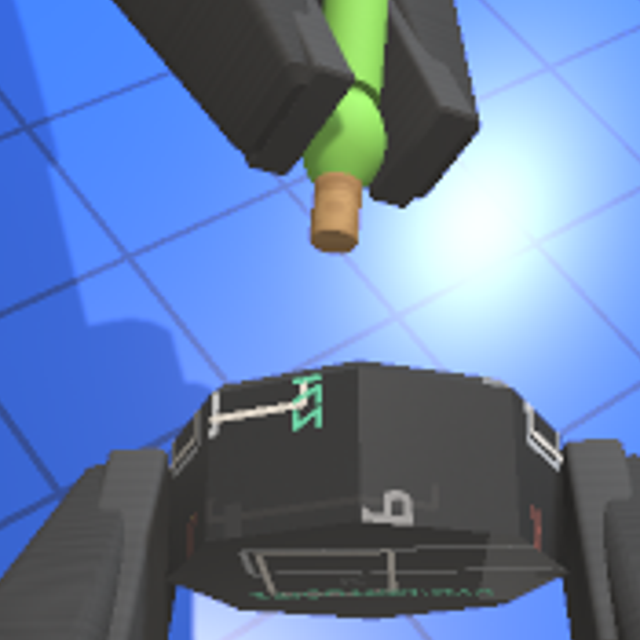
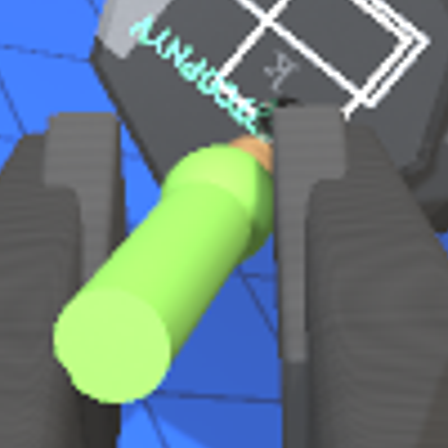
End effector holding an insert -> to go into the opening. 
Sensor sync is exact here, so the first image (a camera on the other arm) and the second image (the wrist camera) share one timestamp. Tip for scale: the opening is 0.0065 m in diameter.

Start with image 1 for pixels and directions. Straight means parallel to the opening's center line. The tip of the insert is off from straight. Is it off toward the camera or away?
toward
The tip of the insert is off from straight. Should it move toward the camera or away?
away
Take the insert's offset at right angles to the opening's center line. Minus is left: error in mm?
2.4 mm
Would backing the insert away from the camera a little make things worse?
No
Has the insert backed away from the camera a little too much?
No
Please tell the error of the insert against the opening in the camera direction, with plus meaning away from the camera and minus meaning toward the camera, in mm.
-0.8 mm
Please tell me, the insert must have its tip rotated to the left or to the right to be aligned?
To the right.
